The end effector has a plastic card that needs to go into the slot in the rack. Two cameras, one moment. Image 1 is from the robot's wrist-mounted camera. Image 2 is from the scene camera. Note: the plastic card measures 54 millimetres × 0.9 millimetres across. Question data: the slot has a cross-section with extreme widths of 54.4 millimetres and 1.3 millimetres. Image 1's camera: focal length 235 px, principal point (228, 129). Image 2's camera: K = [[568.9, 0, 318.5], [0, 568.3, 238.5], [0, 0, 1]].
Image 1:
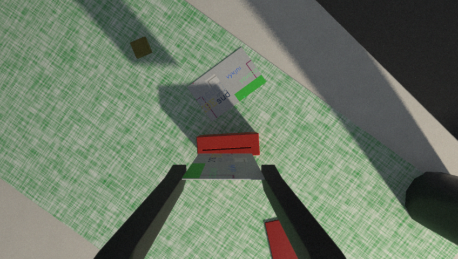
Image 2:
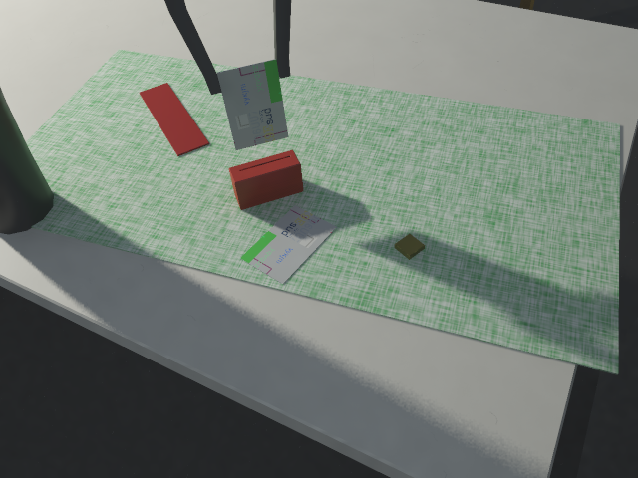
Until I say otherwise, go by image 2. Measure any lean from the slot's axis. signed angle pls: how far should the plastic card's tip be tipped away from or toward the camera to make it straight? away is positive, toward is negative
+3°

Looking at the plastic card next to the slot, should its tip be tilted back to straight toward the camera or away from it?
Its tip should be tilted back away from the camera.

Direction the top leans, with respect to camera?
Away from the camera.

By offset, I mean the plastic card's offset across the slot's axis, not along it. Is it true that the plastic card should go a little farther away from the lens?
No

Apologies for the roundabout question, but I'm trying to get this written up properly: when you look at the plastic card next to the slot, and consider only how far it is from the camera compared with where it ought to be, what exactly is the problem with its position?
It's too far from the camera

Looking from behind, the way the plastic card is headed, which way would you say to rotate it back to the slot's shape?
Counterclockwise.

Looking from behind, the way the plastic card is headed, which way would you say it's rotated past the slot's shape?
Clockwise.

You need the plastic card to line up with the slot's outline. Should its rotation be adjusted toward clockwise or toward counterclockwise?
It should be adjusted toward counterclockwise.
